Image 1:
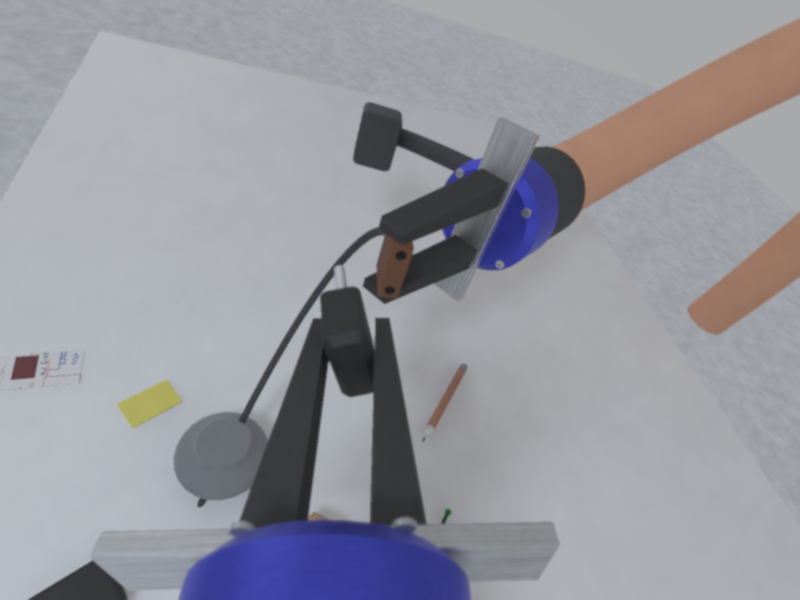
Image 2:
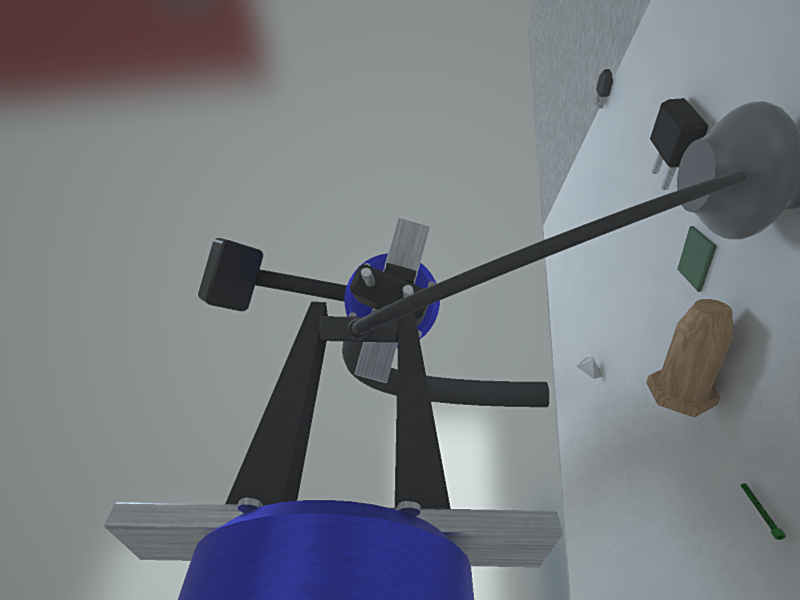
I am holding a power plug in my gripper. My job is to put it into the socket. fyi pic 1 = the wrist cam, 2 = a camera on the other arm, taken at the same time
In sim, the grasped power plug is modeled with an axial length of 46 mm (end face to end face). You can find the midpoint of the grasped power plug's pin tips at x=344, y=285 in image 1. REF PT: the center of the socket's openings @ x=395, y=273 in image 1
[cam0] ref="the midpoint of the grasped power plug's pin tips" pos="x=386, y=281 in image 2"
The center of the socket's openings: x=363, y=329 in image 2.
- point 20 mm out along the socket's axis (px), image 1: x=398, y=304
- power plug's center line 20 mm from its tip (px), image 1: x=348, y=319
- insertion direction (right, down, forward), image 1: [-0.07, -0.67, 0.74]
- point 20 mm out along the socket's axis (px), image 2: x=367, y=330
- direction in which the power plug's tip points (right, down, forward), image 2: [-0.03, -0.17, -0.99]
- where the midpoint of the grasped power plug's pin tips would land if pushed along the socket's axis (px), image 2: x=386, y=280
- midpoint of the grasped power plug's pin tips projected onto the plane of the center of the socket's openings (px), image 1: x=344, y=281
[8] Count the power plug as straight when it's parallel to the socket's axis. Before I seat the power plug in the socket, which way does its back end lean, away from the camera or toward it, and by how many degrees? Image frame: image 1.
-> Away from the camera, by 4 degrees.
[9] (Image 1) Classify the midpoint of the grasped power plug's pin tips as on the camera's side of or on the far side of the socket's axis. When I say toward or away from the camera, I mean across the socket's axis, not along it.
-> far side
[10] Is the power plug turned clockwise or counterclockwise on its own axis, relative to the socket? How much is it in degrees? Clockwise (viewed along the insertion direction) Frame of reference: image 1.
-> 22° counterclockwise
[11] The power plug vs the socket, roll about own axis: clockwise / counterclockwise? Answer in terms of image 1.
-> counterclockwise
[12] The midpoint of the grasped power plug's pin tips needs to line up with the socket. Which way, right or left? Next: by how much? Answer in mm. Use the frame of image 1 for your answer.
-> 21.9 mm right
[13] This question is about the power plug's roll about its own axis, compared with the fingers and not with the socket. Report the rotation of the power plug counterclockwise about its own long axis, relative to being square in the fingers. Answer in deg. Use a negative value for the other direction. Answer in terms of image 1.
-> +7
